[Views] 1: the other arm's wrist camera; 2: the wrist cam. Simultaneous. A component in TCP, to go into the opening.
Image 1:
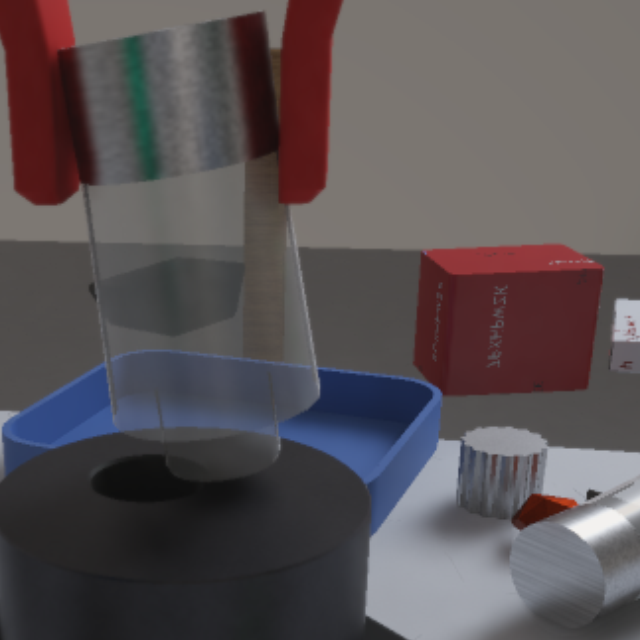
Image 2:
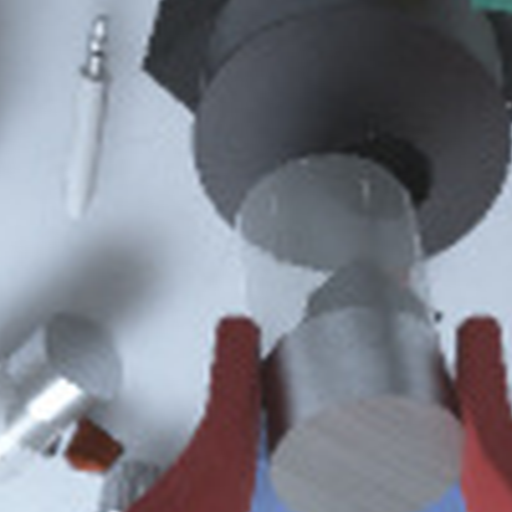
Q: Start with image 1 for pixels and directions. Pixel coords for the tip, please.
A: [224, 460]
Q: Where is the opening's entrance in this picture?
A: [148, 477]
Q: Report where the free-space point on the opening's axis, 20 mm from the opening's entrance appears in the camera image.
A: [144, 337]
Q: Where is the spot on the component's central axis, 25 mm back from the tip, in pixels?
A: [197, 281]
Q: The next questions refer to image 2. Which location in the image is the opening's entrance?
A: [382, 179]
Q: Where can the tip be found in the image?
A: [318, 196]
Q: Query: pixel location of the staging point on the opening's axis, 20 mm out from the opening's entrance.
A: [385, 258]
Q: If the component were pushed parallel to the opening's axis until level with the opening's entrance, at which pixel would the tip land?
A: [319, 188]
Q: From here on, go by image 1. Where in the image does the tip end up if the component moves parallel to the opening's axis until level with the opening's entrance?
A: [224, 474]
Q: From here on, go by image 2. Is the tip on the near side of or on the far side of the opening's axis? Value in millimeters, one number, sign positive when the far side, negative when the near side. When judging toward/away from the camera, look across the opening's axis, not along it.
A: 2.0
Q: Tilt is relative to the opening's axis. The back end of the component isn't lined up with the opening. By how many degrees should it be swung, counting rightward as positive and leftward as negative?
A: -8°
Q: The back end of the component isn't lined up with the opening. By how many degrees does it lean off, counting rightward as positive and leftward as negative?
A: +8°
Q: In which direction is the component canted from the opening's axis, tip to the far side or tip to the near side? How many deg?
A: 1° to the near side
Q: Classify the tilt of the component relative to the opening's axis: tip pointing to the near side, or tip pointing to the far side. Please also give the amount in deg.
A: 1° to the near side
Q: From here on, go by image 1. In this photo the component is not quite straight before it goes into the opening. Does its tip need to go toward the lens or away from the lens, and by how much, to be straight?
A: Away from the lens, 2°
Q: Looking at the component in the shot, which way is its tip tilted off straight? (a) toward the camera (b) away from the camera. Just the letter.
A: a
